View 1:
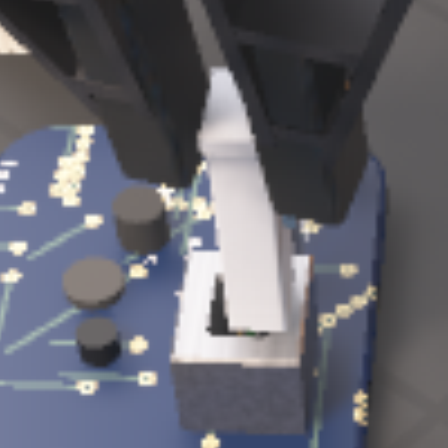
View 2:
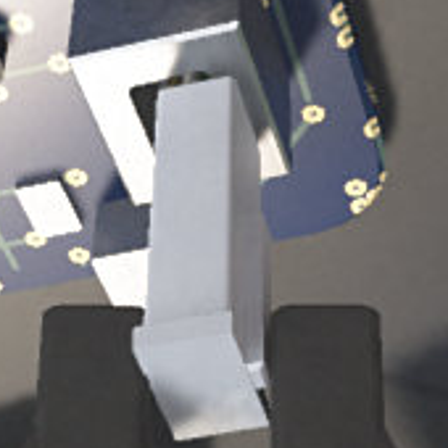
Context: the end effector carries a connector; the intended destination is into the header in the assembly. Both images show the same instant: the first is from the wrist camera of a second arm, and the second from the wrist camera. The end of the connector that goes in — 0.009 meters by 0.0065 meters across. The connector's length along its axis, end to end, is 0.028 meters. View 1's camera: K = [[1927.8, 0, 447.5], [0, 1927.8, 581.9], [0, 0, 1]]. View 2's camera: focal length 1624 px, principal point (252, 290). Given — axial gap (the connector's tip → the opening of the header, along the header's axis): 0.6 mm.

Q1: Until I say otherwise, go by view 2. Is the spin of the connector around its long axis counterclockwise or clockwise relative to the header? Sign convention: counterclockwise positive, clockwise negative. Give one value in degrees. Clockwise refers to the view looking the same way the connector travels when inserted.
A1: -1
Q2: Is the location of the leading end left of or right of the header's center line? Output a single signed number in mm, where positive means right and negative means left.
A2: 2
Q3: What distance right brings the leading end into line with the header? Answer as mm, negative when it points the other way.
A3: -2
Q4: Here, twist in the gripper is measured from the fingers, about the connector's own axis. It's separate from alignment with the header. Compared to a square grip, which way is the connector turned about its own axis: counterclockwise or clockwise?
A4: Counterclockwise
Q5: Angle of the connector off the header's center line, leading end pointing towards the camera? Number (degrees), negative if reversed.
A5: 0
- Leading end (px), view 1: (262, 302)
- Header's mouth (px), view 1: (242, 304)
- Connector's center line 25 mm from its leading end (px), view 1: (244, 129)
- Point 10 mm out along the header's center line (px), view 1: (234, 239)
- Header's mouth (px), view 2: (182, 121)
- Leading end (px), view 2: (210, 121)
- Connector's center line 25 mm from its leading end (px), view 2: (203, 354)
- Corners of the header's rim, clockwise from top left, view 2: (123, 86), (207, 68), (239, 153), (160, 170)
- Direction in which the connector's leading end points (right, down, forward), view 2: [0.00, -0.73, 0.68]
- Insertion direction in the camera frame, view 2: [0.00, -0.73, 0.68]
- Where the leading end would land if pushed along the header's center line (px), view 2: (210, 116)
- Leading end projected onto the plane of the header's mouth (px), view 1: (262, 306)
